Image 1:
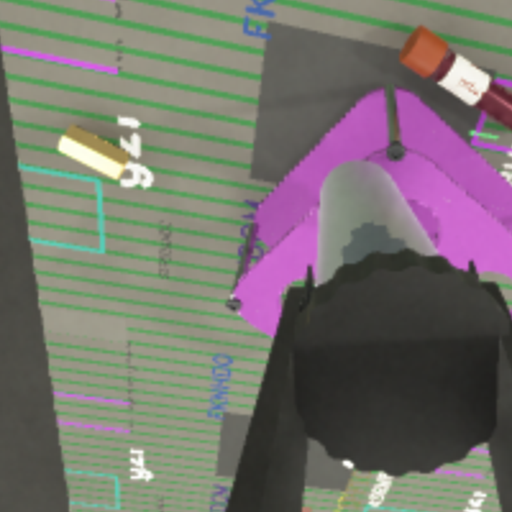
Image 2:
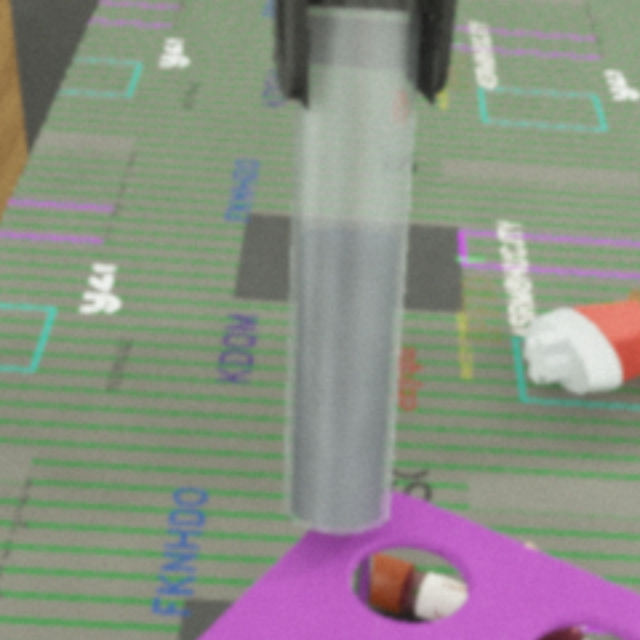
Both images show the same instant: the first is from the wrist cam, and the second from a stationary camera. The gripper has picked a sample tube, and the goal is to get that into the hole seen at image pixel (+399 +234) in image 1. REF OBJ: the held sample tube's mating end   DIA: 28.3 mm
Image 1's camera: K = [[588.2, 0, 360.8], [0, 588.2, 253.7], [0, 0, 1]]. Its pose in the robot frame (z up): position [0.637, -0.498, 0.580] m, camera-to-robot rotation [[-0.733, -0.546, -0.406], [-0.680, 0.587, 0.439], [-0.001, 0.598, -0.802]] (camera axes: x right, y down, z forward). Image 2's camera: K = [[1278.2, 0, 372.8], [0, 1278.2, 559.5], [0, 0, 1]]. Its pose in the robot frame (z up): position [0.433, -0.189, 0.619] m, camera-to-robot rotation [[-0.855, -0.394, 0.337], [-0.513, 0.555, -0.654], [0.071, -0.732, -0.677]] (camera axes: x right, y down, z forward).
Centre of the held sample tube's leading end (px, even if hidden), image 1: [358, 198]
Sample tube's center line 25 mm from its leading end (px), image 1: [362, 213]
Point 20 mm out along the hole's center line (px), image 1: [402, 265]
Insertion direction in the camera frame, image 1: [0.00, -0.60, 0.80]
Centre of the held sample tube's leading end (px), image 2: [336, 516]
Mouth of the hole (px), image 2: [409, 578]
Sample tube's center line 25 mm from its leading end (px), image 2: [340, 426]
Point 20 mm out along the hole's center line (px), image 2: [416, 520]
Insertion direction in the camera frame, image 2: [-0.07, 0.73, 0.68]
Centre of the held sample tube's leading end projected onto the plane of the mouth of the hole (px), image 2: [335, 532]
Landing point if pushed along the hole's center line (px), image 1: [358, 190]
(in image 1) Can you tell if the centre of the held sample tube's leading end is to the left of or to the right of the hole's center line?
Left
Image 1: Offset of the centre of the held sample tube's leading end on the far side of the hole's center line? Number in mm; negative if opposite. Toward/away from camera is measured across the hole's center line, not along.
-21.0
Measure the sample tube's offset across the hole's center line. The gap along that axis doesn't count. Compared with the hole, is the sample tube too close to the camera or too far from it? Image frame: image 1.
Too close
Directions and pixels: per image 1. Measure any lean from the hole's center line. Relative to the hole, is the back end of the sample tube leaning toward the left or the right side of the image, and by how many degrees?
Toward the right side, 4 degrees
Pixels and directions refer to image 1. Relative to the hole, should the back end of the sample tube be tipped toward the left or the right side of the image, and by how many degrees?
Toward the left side, 4 degrees
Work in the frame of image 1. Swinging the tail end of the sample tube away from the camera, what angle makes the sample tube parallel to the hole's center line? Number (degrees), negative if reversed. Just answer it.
19
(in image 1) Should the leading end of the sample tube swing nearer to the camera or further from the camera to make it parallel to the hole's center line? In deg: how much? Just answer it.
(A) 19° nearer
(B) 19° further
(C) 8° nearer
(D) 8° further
A
